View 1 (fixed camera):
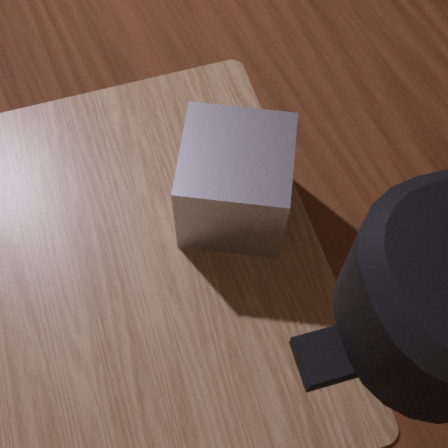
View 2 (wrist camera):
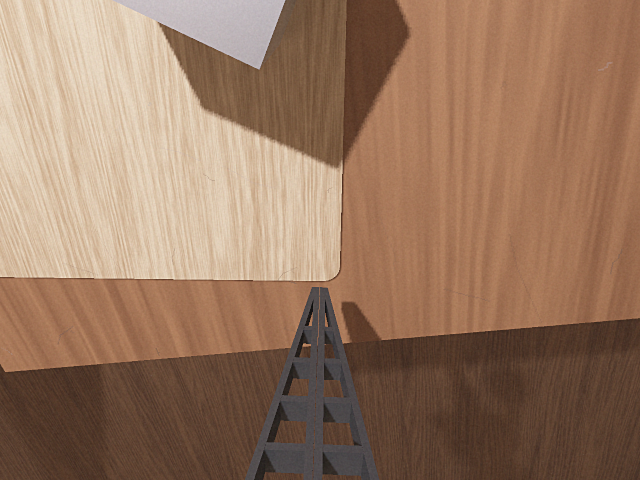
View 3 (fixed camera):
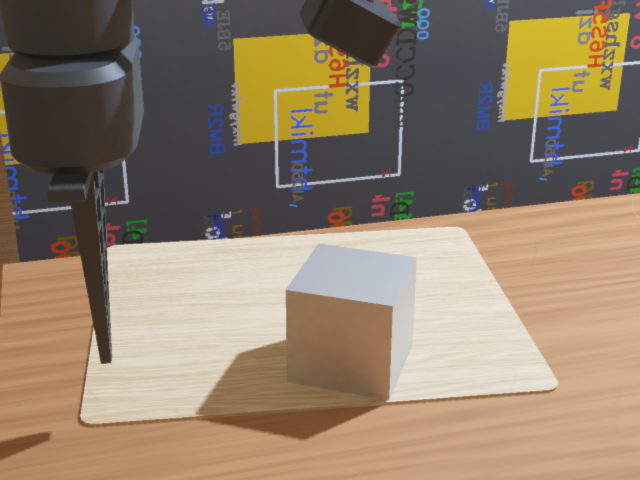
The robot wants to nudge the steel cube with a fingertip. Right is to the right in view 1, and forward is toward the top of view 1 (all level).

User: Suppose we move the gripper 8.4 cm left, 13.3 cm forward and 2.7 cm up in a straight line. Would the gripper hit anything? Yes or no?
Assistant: Yes
